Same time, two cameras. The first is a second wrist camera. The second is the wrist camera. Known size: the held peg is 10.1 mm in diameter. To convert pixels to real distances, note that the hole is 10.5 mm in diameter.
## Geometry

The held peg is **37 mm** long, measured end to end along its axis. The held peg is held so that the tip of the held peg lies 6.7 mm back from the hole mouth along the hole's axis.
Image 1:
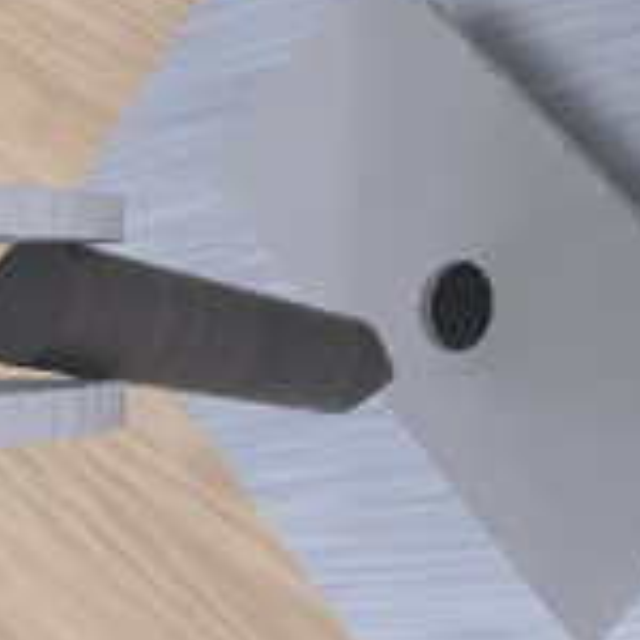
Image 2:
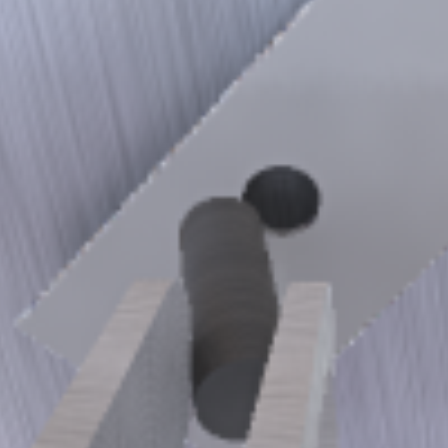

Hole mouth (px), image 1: (455, 305)
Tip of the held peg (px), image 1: (384, 374)
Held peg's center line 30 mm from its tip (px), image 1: (114, 318)
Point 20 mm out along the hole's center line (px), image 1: (299, 295)
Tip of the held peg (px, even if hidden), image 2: (217, 206)
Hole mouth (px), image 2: (281, 201)
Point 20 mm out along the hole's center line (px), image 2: (274, 279)
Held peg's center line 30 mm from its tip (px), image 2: (239, 355)
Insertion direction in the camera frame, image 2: [-0.06, -0.36, 0.93]
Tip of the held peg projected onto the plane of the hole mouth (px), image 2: (222, 183)
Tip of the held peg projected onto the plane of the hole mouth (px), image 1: (433, 374)

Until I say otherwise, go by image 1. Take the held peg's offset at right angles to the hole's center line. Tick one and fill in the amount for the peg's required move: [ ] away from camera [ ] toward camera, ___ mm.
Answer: Toward camera, 2.7 mm

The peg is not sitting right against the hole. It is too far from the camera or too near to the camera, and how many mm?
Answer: Too far from the camera, by 2.7 mm.

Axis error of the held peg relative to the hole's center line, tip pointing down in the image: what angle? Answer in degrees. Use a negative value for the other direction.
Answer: 9

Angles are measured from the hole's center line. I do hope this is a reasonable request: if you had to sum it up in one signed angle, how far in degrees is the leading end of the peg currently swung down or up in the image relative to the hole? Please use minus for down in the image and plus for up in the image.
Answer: -9°

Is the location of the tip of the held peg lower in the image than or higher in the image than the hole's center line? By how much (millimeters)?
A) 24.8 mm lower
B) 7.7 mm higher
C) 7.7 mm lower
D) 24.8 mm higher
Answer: C

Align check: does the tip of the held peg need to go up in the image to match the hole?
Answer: Yes

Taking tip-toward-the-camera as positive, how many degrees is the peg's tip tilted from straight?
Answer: -4 degrees

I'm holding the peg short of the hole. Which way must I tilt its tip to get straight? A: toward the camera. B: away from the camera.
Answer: A

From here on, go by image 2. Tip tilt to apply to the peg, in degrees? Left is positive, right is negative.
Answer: -10°

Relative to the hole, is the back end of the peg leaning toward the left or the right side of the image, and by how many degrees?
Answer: Toward the right side, 10 degrees
